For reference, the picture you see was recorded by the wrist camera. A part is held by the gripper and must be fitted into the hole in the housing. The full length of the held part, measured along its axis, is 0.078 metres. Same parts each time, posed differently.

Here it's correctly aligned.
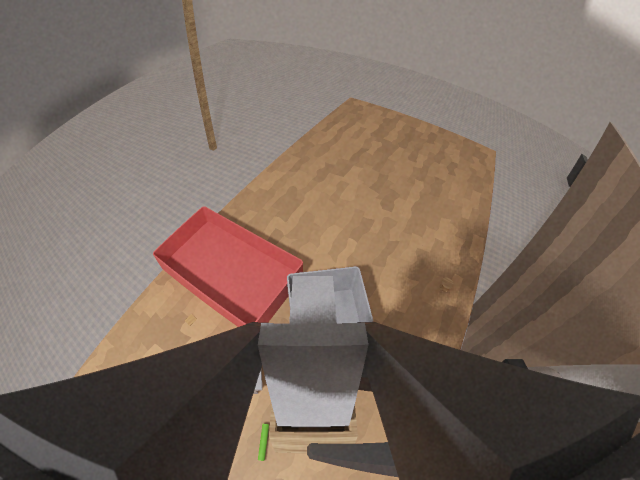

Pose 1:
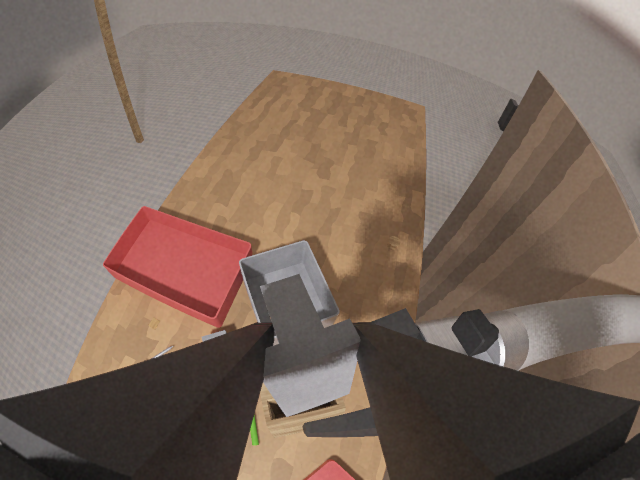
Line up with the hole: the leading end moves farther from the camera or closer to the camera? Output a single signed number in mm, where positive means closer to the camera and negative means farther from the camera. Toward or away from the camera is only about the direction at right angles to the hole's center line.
-2.0
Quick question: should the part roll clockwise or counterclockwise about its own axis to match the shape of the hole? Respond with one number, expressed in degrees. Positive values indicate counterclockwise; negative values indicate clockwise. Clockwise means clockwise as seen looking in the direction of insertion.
-6
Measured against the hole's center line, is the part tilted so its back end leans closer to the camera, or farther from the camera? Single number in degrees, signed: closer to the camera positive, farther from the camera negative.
7
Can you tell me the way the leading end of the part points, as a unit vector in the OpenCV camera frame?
[0.05, 0.70, 0.72]

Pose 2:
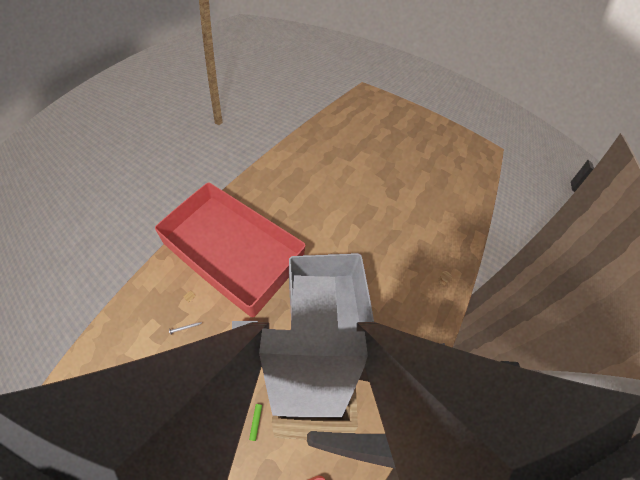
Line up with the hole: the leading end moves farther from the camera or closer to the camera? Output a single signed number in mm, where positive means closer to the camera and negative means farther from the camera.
-1.1
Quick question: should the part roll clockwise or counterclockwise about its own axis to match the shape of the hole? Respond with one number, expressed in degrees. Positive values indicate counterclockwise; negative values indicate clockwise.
-2
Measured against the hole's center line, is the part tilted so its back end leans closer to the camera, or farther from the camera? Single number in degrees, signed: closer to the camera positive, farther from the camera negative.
3
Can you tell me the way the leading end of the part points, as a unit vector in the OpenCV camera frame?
[-0.05, 0.77, 0.64]

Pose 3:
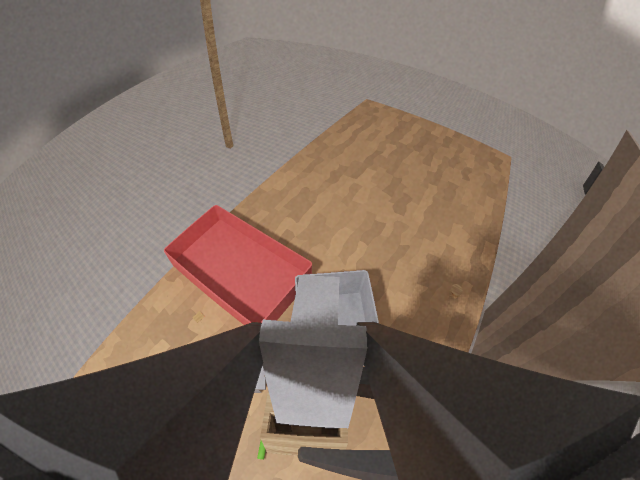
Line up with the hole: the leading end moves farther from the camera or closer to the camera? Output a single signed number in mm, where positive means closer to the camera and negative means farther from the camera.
1.3
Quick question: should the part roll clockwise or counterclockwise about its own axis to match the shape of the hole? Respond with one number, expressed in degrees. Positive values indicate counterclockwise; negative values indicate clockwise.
2
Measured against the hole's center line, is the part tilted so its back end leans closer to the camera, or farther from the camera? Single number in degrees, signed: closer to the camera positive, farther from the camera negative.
0
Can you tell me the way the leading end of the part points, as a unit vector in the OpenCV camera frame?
[0.00, 0.84, 0.54]

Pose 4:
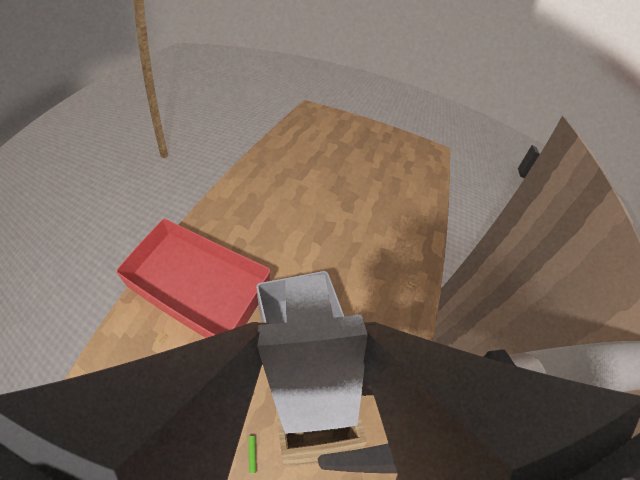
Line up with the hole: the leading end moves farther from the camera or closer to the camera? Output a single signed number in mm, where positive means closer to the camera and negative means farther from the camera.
2.3
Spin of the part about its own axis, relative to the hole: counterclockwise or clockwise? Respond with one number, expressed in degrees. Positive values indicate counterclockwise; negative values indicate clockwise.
-4
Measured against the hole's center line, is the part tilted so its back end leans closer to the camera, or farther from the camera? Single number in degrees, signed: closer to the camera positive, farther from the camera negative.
-2
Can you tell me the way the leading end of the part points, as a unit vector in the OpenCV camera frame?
[0.06, 0.87, 0.49]

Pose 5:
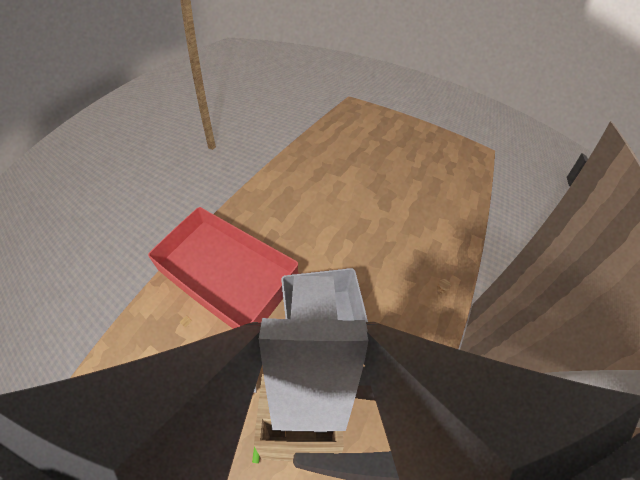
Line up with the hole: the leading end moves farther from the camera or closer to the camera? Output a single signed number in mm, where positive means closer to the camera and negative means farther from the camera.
2.0
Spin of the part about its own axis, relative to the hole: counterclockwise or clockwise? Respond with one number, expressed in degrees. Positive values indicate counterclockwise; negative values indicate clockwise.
0
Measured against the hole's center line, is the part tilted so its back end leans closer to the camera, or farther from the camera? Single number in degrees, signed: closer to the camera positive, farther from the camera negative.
-4
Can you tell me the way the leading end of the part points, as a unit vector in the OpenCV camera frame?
[-0.03, 0.87, 0.48]

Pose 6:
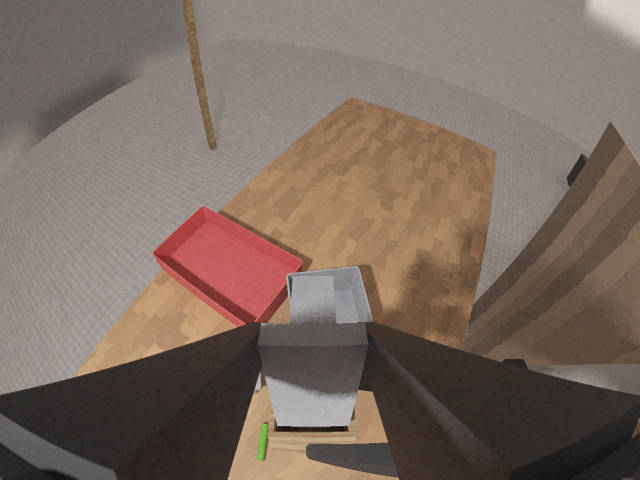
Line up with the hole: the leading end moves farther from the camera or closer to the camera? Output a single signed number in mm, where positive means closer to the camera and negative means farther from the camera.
0.5
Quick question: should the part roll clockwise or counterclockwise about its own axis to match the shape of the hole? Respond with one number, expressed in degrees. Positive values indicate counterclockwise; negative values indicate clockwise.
0
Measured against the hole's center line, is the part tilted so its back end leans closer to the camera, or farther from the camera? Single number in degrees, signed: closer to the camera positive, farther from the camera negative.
0
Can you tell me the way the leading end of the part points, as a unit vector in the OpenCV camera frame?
[0.00, 0.84, 0.54]

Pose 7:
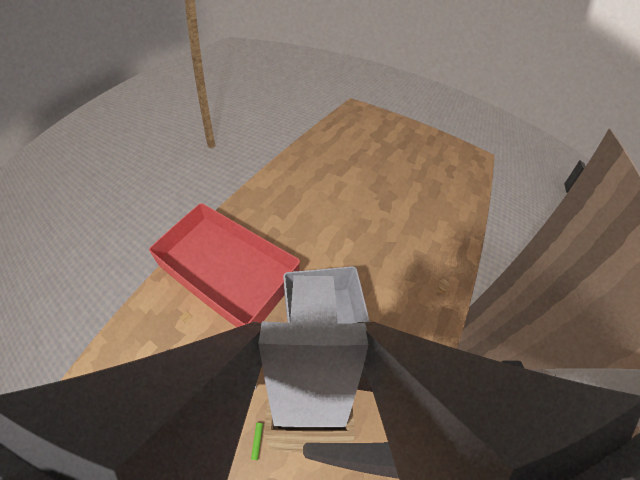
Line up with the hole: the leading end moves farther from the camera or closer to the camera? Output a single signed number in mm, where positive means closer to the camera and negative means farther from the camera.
0.0
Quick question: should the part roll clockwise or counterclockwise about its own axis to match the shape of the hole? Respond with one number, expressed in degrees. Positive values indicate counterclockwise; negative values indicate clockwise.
0
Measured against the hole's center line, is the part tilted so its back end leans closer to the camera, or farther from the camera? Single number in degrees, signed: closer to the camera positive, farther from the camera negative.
0
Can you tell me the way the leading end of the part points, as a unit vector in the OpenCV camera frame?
[-0.02, 0.85, 0.53]
